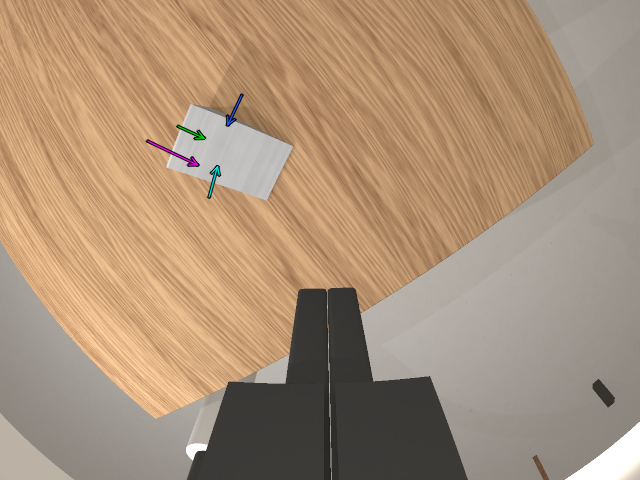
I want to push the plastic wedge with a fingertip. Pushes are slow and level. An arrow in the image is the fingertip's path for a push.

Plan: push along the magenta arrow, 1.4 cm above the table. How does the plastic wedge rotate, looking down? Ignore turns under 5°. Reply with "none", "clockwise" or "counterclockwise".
counterclockwise

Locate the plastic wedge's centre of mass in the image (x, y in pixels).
(220, 148)
